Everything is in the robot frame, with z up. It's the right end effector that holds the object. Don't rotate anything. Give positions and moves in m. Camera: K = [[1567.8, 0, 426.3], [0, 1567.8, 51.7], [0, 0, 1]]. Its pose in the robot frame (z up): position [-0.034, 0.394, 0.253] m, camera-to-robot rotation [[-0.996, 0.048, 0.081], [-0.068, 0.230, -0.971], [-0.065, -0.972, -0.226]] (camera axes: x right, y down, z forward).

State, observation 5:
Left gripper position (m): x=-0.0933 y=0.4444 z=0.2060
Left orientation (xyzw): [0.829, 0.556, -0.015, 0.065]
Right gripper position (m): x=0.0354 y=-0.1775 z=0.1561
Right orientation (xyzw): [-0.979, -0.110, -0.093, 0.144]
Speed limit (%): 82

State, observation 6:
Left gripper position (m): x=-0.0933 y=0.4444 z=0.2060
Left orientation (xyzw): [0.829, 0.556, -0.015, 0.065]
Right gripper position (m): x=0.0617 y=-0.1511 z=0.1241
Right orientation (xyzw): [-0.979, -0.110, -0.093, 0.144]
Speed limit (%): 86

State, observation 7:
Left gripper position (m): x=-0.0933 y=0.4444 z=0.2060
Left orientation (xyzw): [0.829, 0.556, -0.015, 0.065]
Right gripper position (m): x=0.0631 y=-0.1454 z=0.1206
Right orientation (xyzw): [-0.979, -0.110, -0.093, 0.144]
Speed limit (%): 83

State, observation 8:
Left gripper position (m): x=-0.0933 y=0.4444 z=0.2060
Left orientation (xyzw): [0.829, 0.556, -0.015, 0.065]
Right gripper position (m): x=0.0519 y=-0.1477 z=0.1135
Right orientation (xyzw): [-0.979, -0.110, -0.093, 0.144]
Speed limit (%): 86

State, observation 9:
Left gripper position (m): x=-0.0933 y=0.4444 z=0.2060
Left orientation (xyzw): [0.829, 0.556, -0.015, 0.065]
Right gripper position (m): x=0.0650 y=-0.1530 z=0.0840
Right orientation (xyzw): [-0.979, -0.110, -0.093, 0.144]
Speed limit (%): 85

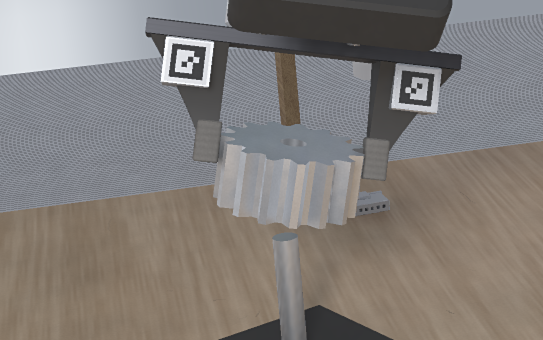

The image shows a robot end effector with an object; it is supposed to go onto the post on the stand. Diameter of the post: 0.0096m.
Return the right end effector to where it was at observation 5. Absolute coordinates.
x=0.0354 y=-0.1775 z=0.1561
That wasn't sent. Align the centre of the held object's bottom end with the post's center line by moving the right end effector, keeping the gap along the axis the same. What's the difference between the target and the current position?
x=0.0019 y=-0.0045 z=0.0000
